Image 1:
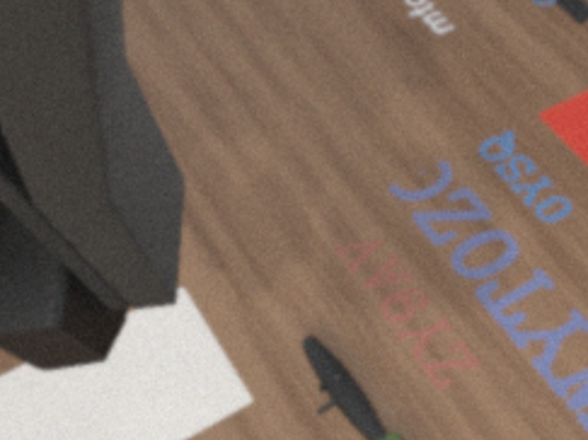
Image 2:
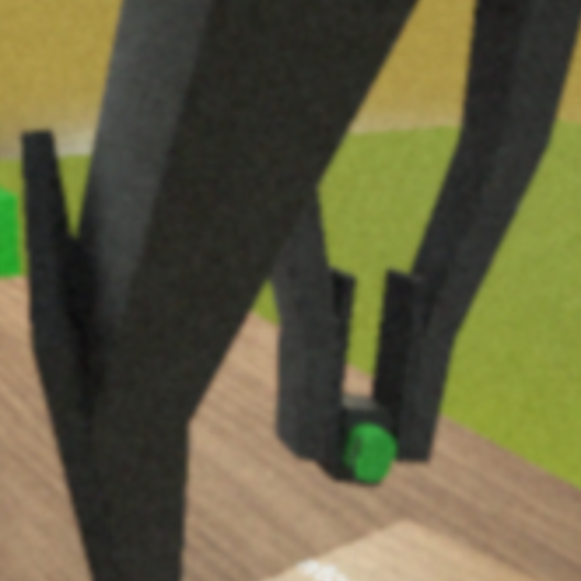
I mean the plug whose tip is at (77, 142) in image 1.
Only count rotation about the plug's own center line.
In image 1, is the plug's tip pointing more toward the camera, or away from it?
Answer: away
